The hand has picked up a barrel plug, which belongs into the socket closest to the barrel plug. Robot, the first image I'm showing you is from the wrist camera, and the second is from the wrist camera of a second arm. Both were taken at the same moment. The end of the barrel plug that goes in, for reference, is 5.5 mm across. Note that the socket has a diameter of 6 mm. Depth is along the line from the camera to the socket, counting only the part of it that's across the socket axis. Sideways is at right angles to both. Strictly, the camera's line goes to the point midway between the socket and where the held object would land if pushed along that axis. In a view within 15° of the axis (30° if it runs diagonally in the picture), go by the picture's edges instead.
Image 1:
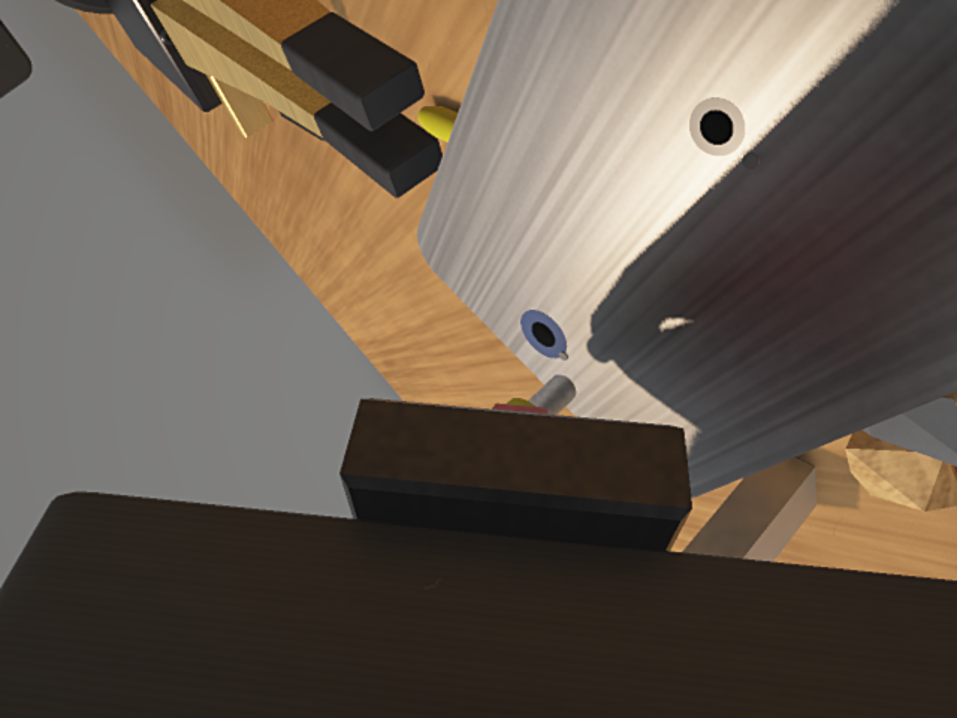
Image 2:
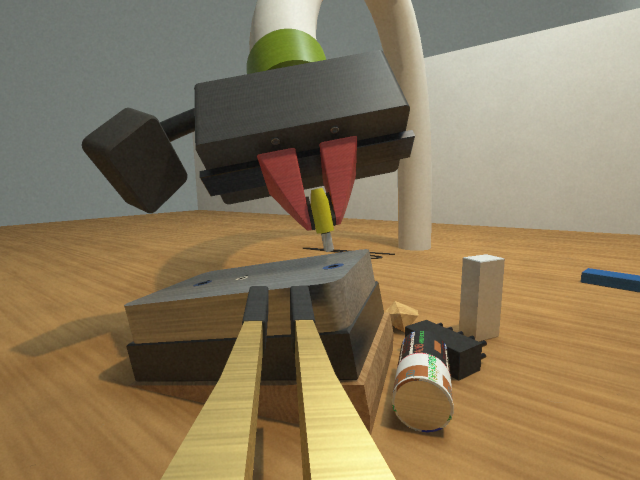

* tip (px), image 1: [566, 384]
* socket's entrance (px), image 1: [543, 334]
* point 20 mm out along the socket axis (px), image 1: [475, 395]
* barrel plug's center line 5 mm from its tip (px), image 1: [550, 400]
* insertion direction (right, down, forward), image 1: [0.66, -0.58, 0.49]
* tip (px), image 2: [329, 251]
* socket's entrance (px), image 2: [333, 266]
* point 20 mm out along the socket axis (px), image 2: [325, 229]
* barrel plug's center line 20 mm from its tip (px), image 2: [322, 215]
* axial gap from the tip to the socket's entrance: 7 mm
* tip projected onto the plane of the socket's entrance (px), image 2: [331, 263]
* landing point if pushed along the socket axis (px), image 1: [588, 362]

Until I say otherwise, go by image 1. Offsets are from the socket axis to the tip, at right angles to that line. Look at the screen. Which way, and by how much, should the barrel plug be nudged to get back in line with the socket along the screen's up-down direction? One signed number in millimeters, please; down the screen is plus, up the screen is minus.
-10 mm

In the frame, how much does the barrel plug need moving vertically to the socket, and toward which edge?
10 mm, toward the top edge

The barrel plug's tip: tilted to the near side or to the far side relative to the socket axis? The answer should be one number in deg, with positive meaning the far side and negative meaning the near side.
0

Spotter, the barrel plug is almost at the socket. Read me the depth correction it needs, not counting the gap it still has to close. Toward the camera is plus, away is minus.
-4 mm

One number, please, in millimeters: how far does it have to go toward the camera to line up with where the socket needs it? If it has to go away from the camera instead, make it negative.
-4 mm

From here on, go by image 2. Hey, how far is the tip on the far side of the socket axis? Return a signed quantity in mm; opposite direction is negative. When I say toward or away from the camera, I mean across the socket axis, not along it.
11
